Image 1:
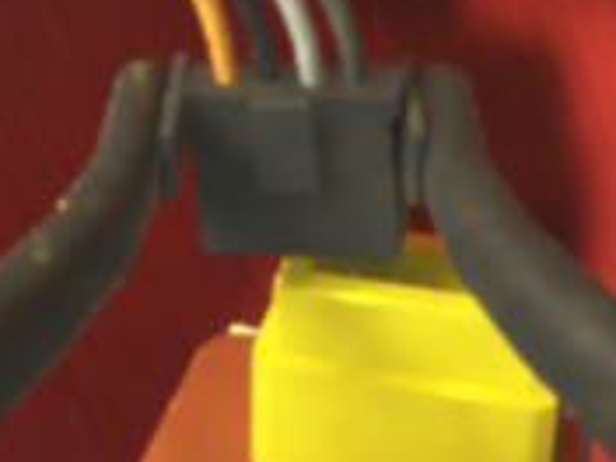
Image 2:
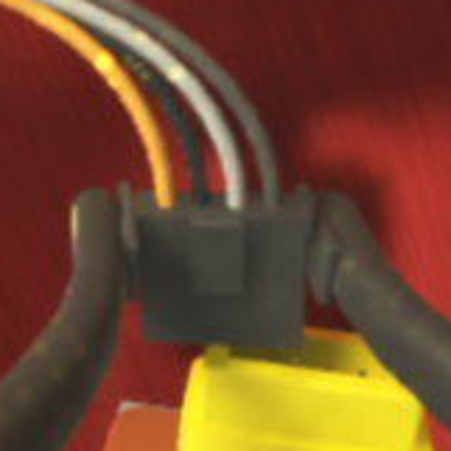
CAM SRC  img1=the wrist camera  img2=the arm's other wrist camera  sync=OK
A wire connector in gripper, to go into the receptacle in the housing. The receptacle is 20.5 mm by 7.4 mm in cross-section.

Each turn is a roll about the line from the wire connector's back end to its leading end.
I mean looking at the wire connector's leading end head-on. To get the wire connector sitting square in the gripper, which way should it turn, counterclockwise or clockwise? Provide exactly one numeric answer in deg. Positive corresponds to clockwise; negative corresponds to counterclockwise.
13
